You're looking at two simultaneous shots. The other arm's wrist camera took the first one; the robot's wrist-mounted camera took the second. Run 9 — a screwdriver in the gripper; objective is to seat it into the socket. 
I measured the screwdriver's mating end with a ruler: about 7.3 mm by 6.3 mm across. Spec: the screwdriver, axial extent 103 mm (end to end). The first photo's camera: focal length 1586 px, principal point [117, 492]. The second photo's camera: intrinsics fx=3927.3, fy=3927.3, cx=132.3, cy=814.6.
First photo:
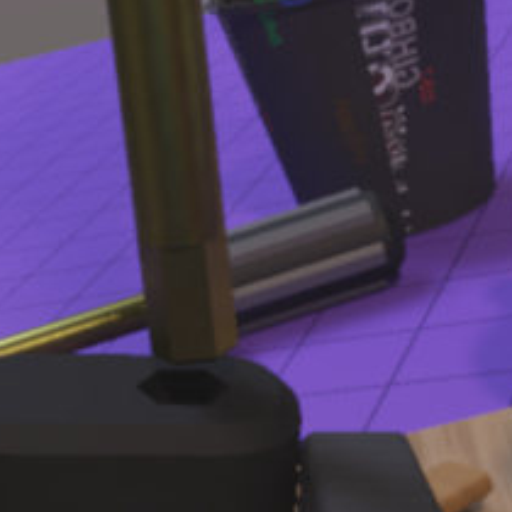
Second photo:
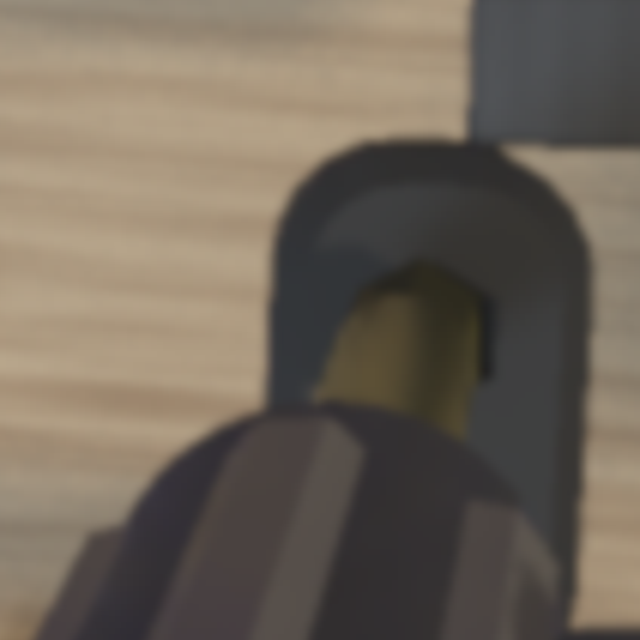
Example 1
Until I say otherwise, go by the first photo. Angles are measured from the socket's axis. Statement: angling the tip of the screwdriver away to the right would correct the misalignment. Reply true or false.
false
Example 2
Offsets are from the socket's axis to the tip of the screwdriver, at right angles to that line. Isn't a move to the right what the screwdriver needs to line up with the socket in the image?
No
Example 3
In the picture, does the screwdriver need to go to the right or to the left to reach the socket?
It needs to go to the left.
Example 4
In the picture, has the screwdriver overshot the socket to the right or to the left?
It has overshot to the right.
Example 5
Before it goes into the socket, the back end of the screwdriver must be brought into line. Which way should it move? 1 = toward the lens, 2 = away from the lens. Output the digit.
1
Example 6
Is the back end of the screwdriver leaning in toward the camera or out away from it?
away
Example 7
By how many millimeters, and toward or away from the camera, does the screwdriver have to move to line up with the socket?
0.9 mm toward the camera.
